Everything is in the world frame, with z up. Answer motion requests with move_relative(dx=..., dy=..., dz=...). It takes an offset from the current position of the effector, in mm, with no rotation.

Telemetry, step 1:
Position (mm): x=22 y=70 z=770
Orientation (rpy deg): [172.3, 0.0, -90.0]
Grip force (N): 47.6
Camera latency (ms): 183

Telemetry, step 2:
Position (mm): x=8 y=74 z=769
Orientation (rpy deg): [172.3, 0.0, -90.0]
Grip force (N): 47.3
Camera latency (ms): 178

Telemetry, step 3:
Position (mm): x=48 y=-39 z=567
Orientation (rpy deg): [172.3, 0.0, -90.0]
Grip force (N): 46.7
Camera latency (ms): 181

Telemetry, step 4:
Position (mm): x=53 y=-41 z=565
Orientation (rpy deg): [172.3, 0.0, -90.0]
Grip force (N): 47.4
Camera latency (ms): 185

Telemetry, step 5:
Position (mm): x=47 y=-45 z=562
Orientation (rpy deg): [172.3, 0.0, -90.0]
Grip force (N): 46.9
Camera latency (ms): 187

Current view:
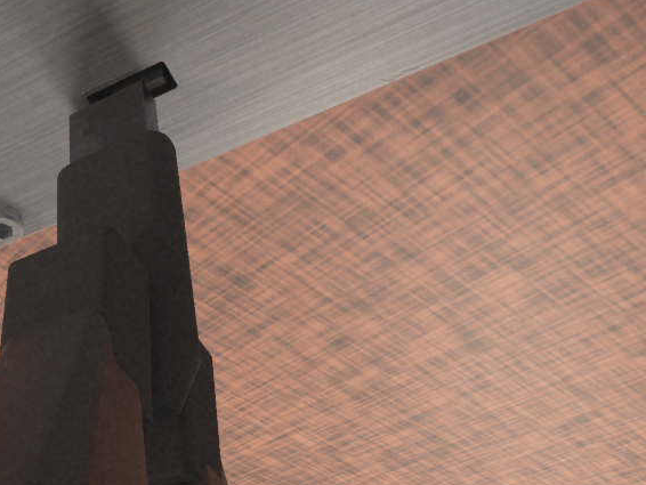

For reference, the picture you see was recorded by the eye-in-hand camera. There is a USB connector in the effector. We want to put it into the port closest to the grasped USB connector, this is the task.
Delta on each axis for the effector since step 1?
x=25 y=-115 z=-208

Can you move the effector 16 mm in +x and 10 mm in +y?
move_relative(dx=16, dy=10, dz=0)
